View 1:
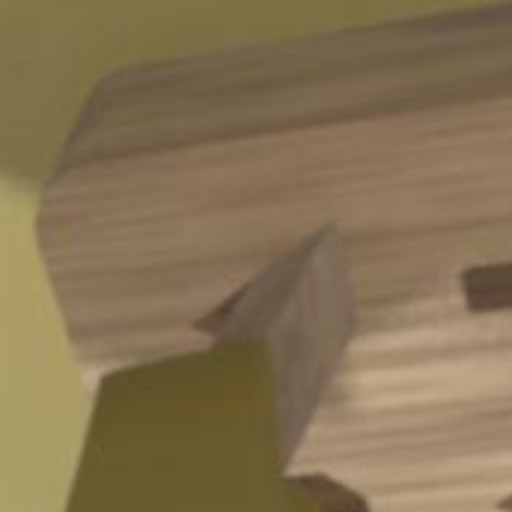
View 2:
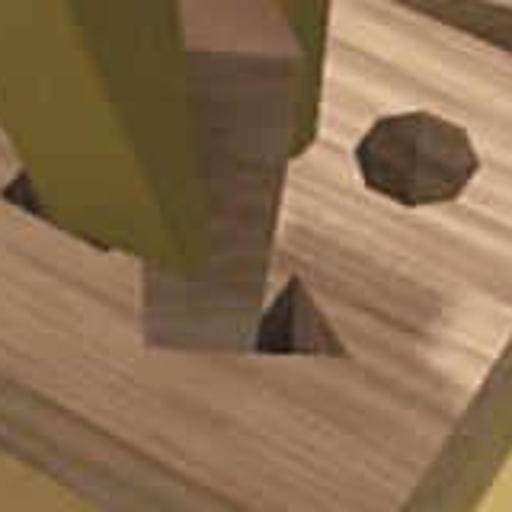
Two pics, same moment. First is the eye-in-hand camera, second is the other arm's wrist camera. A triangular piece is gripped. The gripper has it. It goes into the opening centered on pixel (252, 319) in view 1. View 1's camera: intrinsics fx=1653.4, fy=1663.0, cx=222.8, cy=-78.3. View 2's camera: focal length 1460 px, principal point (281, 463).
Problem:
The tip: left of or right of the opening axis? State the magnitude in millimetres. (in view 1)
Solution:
6.3 mm right

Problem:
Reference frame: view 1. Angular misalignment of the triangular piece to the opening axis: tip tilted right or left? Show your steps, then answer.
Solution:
Tip at (315, 273)
10 mm back along its center line: (291, 316)
If it were straight, that would be at (307, 324)
The difference has a component of 17.4 px left
At about 8.98 px/mm, that's 17.4 / 8.98 = 1.9 mm
Its back end leans asin(1.9 / 10) = 11° that way, so its tip points right
Final answer: right

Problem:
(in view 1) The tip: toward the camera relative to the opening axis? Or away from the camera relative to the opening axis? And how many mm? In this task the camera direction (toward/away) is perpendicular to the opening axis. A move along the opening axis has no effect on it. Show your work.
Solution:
View 1: tip at (315, 273), opening at (252, 319)
View 2: tip at (200, 321), opening at (293, 326)
Let g be the gap along the axis, d the offset away from view 1's camera, and s the offset to the right in view 1
s ≈ 6.3 mm
In view 1 it looks -6.7 mm out along the axis: 0.59 g + 0.8 d - 0.02 s = -6.7
In view 2 it looks -11.4 mm across the axis (right is positive): 0.79 d - 0.61 s = -11.4
Solving: g = 1.8 mm, d = -9.6 mm
Final answer: 9.6 mm toward

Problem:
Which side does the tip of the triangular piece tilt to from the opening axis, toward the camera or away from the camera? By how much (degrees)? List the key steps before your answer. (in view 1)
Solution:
Tip at (315, 273)
10 mm back along its center line: (291, 316)
If it were straight, that would be at (307, 324)
The difference has a component of 3.5 px toward the camera
At about 7.45 px/mm, that's 3.5 / 7.45 = 0.5 mm
Its back end leans asin(0.5 / 10) = 3° that way, so its tip points away from the camera
Final answer: 3 degrees away

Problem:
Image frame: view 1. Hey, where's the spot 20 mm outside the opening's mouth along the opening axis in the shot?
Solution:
(229, 428)

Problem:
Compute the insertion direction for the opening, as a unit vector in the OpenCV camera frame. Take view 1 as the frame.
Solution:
[0.14, -0.38, 0.91]

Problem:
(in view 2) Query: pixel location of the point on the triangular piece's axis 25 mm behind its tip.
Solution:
(207, 229)

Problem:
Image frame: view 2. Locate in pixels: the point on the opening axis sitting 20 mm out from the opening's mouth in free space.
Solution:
(296, 228)

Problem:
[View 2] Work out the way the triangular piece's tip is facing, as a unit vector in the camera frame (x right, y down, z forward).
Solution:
[-0.08, 0.30, 0.95]

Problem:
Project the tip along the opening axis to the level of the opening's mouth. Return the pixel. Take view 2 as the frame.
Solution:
(201, 329)

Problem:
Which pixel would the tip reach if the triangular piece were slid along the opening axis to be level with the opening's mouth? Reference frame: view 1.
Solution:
(317, 264)

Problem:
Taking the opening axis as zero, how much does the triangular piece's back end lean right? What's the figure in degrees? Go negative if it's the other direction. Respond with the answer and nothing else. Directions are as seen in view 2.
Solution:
4

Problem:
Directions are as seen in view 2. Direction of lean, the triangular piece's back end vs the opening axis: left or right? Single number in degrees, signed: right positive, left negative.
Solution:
4

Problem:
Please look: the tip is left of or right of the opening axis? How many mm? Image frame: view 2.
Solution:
11.4 mm left

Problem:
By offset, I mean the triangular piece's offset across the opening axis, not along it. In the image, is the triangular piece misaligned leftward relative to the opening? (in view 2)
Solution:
Yes
